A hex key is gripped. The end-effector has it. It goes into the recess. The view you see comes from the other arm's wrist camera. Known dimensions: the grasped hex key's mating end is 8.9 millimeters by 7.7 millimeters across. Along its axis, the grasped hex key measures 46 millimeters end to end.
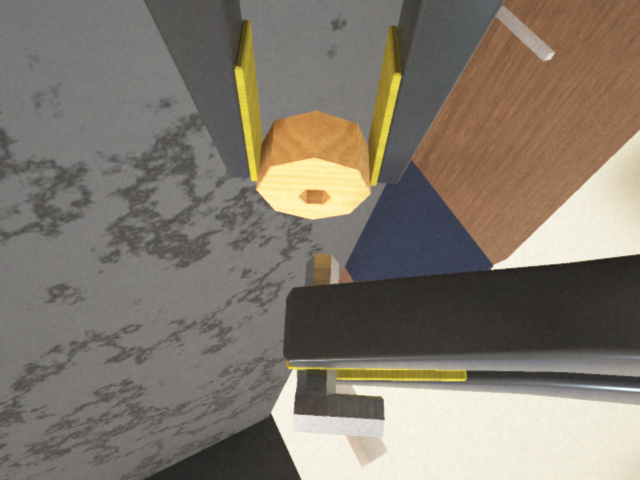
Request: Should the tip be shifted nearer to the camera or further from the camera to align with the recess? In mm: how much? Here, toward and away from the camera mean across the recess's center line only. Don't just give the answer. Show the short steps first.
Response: Tip at (322,261), recess at (314,198)
Gap along the axis ≈ 20.3 mm
Pushed straight in, it lands at (324,197)
Its miss has a component of 0.6 px nearer to the camera
Scale that way ≈ 1.76 px/mm
Offset = 0.6 / 1.76 = 0.3 mm
Answer: 0.3 mm further

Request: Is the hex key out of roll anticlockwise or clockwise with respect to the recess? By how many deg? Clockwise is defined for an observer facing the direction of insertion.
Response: 1° anticlockwise

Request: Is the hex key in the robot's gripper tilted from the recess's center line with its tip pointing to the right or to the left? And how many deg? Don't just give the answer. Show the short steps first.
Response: Tip at (322,261)
30 mm back along its center line: (317,363)
If it were straight, that would be at (320,374)
The difference has a component of 3.1 px to the left
At about 4.2 px/mm, that's 3.1 / 4.2 = 0.7 mm
Its rear end leans asin(0.7 / 30) = 1° that way, so its tip points to the right
Answer: 1° right

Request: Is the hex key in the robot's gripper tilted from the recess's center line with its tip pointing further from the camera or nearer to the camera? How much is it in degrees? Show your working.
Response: If it were straight, the hex key would be seen about 67° from end-on
It's seen about 52° from end-on
Its rear end leans 67 - 52 = 15° nearer to the camera, so its tip points further from the camera
Answer: 15° further

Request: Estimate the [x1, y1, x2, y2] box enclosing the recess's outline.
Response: [299, 190, 330, 205]

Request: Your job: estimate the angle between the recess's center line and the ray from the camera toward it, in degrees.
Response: 59

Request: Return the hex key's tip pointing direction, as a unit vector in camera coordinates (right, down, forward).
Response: [0.06, -0.75, 0.66]
